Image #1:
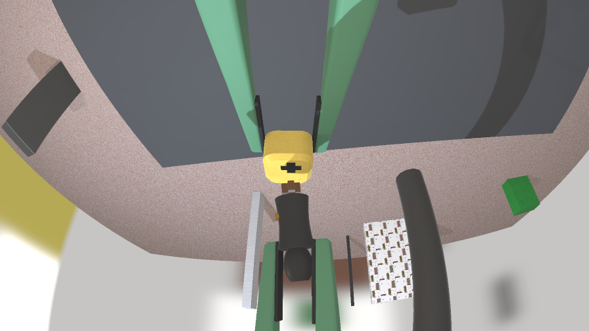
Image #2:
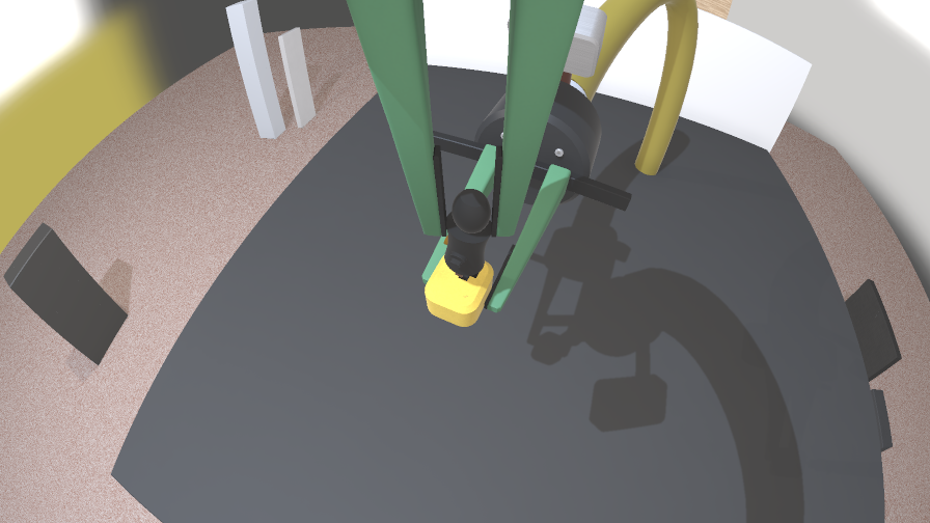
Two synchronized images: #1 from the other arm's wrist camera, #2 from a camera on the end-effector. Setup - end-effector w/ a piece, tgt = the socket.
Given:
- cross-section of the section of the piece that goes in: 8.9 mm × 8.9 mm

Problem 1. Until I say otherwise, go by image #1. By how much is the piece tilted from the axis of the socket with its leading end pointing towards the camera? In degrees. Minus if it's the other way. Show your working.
If it were straight, the piece would be seen about 63° from end-on
It's seen about 66° from end-on
Its back end leans 66 - 63 = 3° away from the camera, so its leading end points towards the camera
=> 3
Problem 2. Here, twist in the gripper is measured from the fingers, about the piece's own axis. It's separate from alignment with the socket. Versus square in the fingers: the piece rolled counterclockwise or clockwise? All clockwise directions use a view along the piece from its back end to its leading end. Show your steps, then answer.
Across its leading end, its midline runs from [281, 184] to [299, 183]
Square in the fingers, that would run from [282, 186] to [298, 182]
So it's rolled about 25° clockwise
=> clockwise
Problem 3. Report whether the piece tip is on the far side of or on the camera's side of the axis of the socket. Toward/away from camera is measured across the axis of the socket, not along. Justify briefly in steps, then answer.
Image #1: leading end at [290, 184], socket at [291, 167]
Image #2: leading end at [463, 268], socket at [467, 270]
Let g be the gap along the axis, d the offset away from image #1's camera, and s the offset to the right in image #1
s ≈ -0.3 mm
In image #1 it looks 7.9 mm out along the axis: 0.86 g + 0.51 d = 7.9
In image #2 it looks 0.9 mm out along the axis: 0.53 g - 0.78 d - 0.34 s = 0.9
Solving: g = 7.0 mm, d = 3.7 mm
=> far side
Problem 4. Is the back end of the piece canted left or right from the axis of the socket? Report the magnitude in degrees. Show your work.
Leading end at [290, 184]
30 mm back along its center line: [296, 245]
If it were straight, that would be at [289, 245]
The difference has a component of 6.5 px right
At about 2.28 px/mm, that's 6.5 / 2.28 = 2.9 mm
Its back end leans asin(2.9 / 30) = 6° that way, so its leading end points left
=> 6° right
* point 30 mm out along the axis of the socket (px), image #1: [290, 227]
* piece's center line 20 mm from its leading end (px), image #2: [466, 242]
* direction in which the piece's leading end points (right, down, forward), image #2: [-0.07, 0.48, 0.88]
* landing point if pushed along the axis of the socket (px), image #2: [463, 276]
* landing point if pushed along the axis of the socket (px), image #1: [290, 171]
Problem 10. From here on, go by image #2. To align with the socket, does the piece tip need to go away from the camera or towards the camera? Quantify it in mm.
3.2 mm away
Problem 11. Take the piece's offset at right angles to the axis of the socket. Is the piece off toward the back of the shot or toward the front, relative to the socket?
Toward the front
